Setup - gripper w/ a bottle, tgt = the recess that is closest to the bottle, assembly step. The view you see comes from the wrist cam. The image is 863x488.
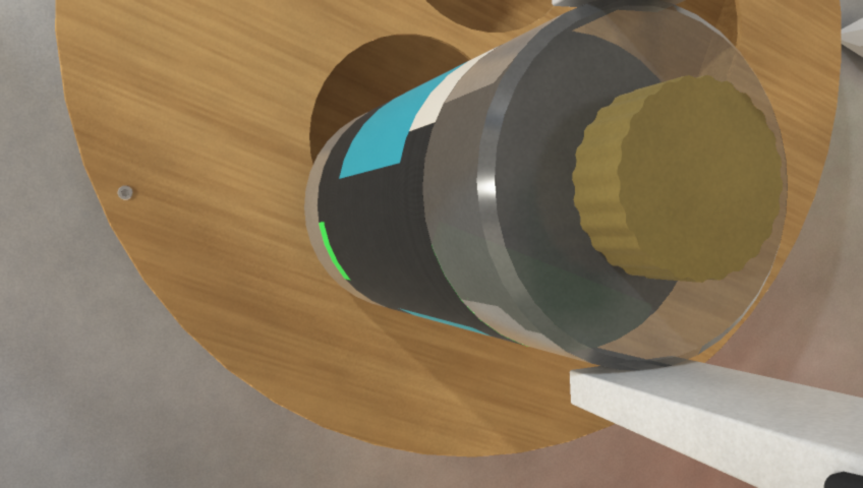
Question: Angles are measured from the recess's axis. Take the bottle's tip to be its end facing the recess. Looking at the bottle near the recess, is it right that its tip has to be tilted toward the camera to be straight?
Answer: No
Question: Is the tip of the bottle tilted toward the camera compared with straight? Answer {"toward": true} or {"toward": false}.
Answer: {"toward": true}
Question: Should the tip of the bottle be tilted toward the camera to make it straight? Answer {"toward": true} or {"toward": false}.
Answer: {"toward": false}
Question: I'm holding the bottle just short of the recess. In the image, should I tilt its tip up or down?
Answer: Up
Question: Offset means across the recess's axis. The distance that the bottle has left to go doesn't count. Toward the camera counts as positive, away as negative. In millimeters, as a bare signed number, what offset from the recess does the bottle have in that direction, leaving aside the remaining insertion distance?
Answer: 5
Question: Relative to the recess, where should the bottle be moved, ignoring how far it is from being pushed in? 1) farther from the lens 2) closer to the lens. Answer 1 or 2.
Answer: 1
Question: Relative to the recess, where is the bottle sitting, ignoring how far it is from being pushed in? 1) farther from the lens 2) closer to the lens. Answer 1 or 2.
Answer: 2
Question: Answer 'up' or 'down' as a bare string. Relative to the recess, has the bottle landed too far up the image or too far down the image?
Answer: down
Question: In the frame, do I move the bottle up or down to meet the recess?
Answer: up
